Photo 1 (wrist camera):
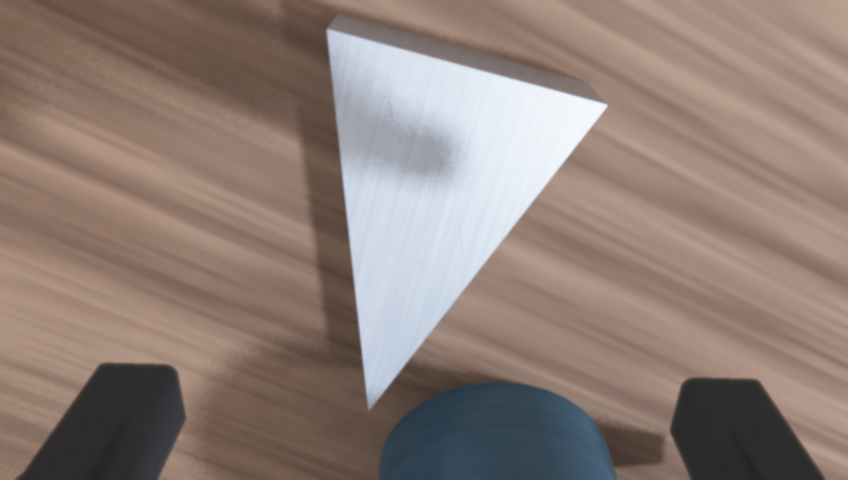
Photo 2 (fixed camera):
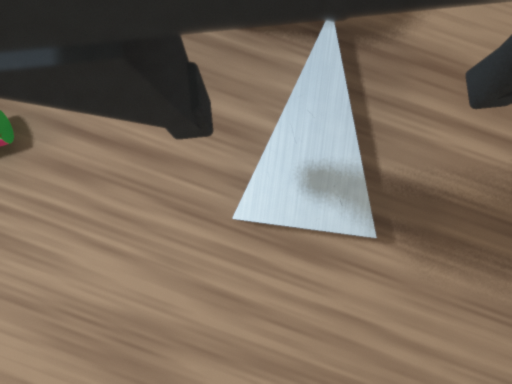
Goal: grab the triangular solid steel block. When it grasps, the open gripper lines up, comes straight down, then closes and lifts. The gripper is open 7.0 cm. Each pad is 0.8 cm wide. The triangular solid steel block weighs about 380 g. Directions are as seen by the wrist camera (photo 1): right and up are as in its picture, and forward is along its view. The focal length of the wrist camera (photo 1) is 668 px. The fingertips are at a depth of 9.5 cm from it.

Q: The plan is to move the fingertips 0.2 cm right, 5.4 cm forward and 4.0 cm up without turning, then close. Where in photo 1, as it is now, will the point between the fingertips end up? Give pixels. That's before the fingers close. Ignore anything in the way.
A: (437, 162)

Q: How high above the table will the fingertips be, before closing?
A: 1.2 cm

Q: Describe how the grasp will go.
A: It's held firmly, and lifts cleanly.

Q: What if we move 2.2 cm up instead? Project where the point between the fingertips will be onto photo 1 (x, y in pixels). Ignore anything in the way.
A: (429, 242)
